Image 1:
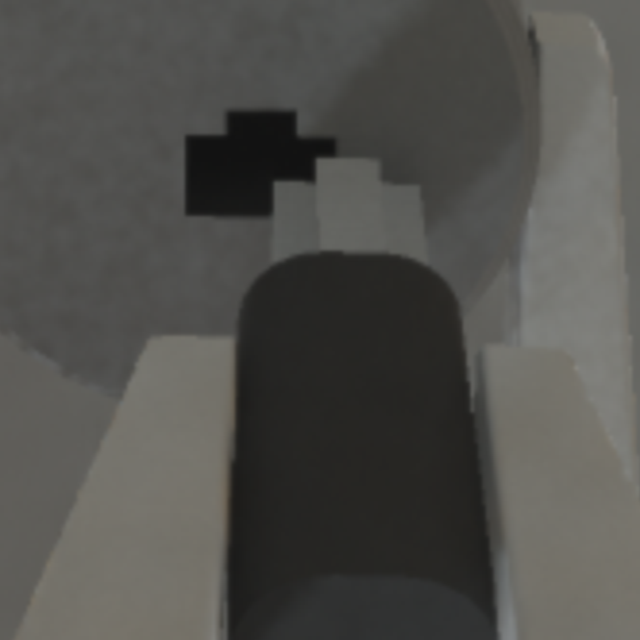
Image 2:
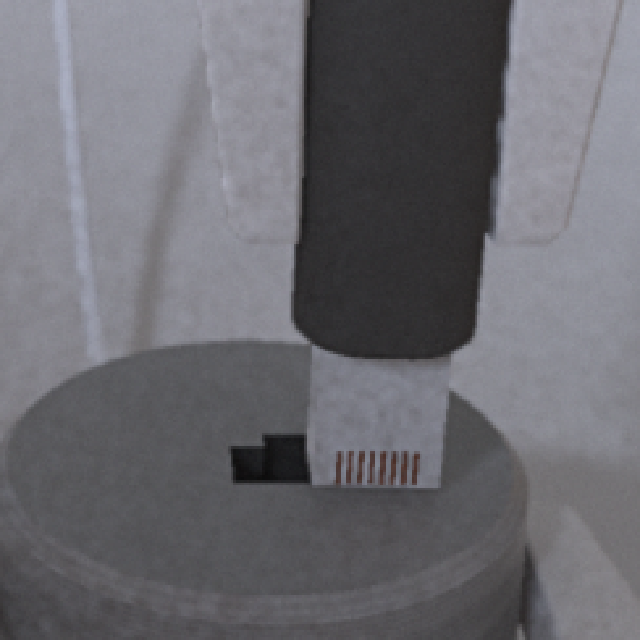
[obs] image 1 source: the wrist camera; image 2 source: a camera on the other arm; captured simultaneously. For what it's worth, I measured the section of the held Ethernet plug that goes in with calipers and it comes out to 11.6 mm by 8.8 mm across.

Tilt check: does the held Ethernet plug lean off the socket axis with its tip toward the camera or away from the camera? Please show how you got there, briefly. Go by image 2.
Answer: If it were straight, the held Ethernet plug would be seen about 60° from end-on
It's seen about 57° from end-on
Its back end leans 60 - 57 = 3° toward the camera, so its tip points away from the camera
Answer: Away

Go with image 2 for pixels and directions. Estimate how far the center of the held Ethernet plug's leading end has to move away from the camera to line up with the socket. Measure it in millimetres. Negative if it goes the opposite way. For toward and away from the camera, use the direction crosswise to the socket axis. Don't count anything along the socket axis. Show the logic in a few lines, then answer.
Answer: Image 2: tip at (371,468), socket at (295,464)
Image 1: tip at (345,217), socket at (261,176)
Let g be the gap along the axis, d the offset away from image 2's camera, and s the offset to the right in image 2
s ≈ 7.1 mm
In image 2 it looks 0.0 mm out along the axis: 0.87 g + 0.49 d - 0.01 s = 0.0
In image 1 it looks 2.8 mm out along the axis: 0.44 g - 0.9 d + 0.07 s = 2.8
Solving: g = 1.2 mm, d = -2.0 mm
Answer: +2.0

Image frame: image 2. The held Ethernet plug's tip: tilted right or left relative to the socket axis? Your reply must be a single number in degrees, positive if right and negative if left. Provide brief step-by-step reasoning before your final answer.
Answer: Tip at (371,468)
30 mm back along its center line: (394,171)
If it were straight, that would be at (385,163)
The difference has a component of 8.6 px right
At about 11.56 px/mm, that's 8.6 / 11.56 = 0.7 mm
Its back end leans asin(0.7 / 30) = 1° that way, so its tip points left
Answer: -1

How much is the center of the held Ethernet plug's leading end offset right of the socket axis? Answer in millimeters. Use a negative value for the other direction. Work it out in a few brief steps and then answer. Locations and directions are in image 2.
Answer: Tip at (371,468), socket at (295,464)
Gap along the axis ≈ 1.2 mm
Pushed straight in, it lands at (370,479)
Its miss has a component of 75.8 px right
Scale that way ≈ 10.66 px/mm
Offset = 75.8 / 10.66 = 7.1 mm
Answer: +7.1
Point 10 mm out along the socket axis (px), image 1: (257,235)
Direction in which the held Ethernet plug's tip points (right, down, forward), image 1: [0.00, -0.32, 0.95]
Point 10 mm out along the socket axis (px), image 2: (298,368)
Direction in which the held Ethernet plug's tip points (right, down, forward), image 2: [-0.03, 0.94, 0.35]
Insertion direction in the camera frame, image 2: [-0.01, 0.96, 0.28]
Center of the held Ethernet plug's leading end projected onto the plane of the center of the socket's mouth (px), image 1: (345,211)

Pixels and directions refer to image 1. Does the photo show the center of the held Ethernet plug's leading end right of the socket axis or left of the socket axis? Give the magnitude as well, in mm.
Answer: Right, 6.8 mm

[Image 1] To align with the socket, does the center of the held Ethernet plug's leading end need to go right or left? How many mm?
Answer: Left, 6.8 mm
